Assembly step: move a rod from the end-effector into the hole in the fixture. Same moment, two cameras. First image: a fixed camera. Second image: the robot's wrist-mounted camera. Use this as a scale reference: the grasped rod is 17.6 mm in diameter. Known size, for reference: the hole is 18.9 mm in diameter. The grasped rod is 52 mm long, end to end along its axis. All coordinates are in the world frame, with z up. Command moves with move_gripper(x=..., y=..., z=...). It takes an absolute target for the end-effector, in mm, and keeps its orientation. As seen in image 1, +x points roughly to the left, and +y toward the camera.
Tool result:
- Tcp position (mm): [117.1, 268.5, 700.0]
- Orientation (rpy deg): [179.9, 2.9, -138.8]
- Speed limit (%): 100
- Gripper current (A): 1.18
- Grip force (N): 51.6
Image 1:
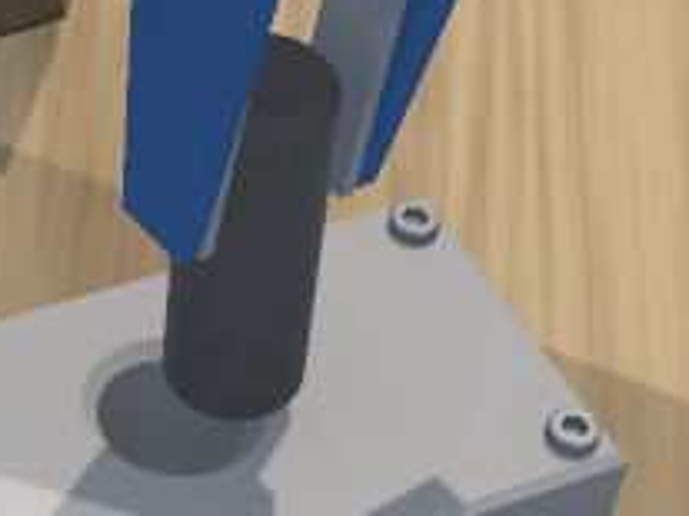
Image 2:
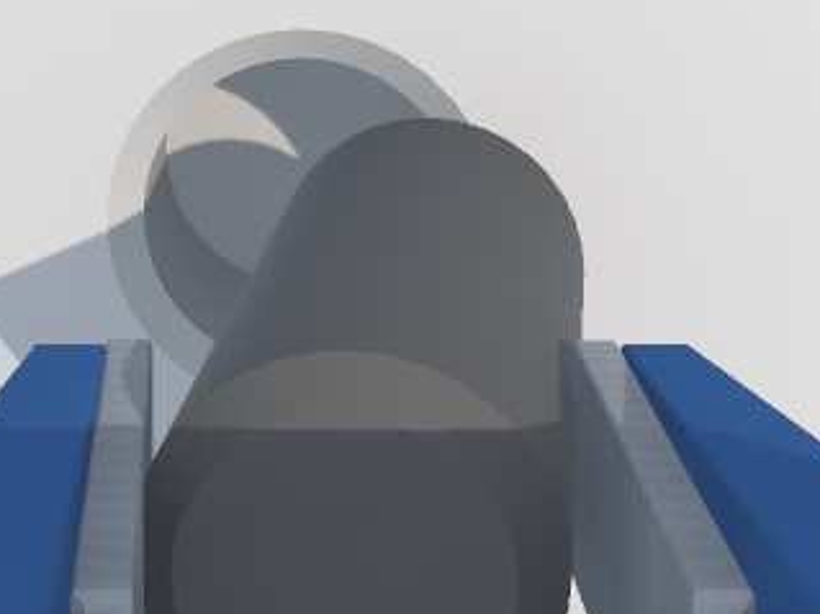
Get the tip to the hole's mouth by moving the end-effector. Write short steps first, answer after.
Now at [117.1, 268.5, 700.0]
Move by [6.6, 3.8, -2.9]
x: 117.1 + 6.6 = 123.7
y: 268.5 + 3.8 = 272.3
z: 700.0 - 2.9 = 697.1
Answer: move_gripper(x=123.7, y=272.3, z=697.1)
